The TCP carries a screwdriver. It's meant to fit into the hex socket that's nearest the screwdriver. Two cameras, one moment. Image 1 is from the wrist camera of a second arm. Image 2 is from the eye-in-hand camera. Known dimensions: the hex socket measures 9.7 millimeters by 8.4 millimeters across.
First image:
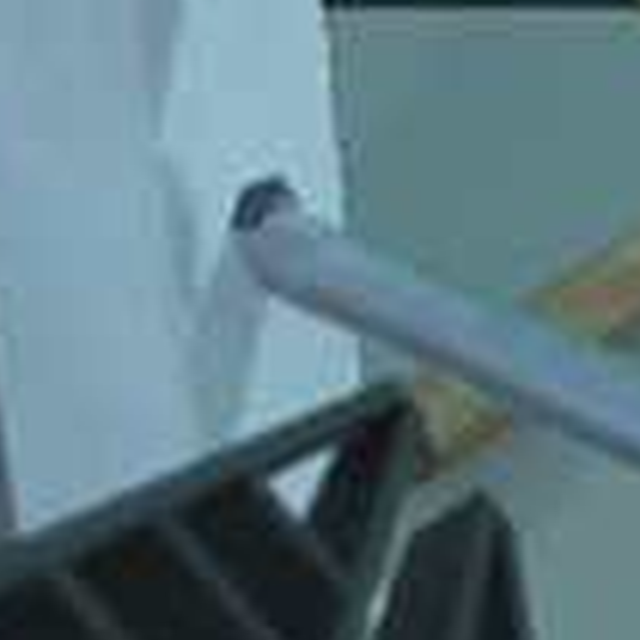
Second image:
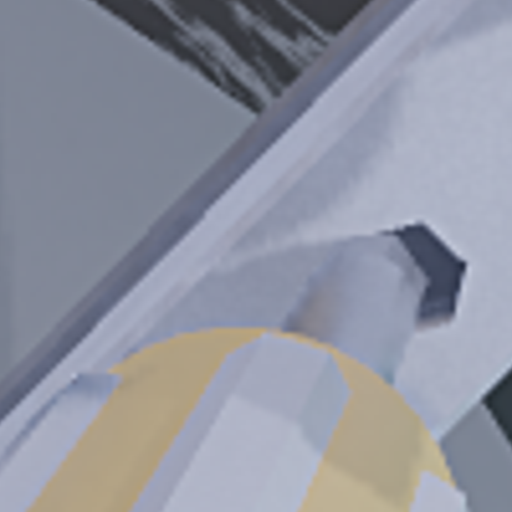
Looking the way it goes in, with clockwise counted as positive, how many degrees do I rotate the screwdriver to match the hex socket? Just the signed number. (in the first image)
-10.3
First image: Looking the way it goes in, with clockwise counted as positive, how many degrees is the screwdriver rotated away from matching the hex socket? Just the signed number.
+10.3
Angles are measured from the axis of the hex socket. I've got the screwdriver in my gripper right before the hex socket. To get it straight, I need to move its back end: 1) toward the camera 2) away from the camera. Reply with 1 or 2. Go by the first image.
2
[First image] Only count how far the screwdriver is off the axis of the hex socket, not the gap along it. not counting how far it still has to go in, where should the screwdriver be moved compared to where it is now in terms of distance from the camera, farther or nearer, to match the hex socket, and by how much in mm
farther, 1.1 mm
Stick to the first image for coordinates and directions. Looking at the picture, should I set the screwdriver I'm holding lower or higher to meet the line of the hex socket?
higher
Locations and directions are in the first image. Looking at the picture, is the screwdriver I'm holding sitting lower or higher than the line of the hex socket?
lower
